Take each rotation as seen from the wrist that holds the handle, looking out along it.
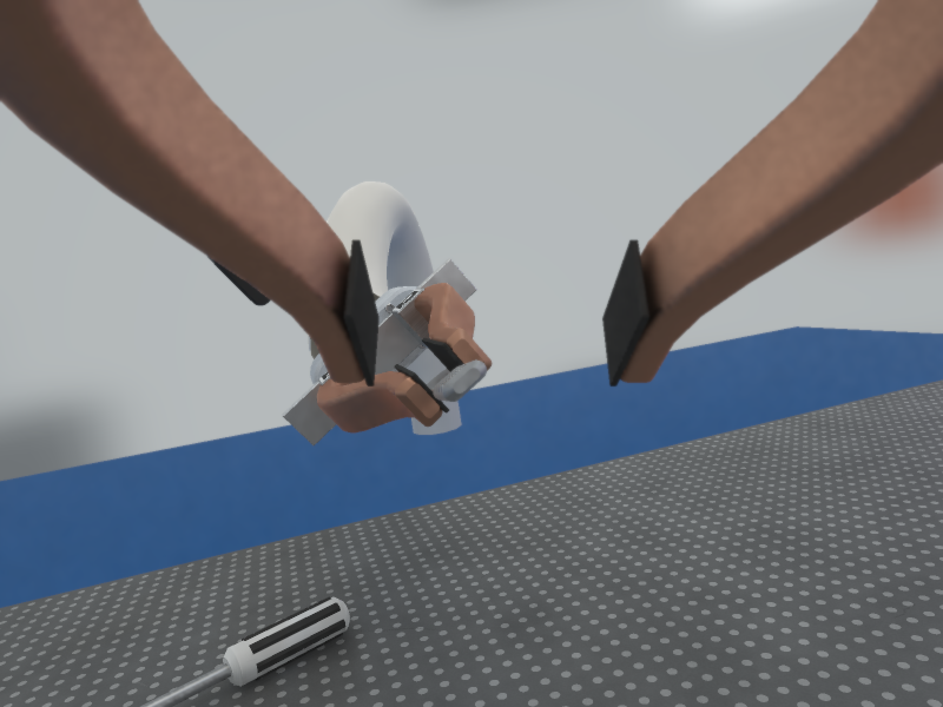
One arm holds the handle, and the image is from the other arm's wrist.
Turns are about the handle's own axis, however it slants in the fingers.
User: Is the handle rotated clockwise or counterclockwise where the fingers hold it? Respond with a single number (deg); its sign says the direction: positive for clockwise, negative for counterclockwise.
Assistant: -3
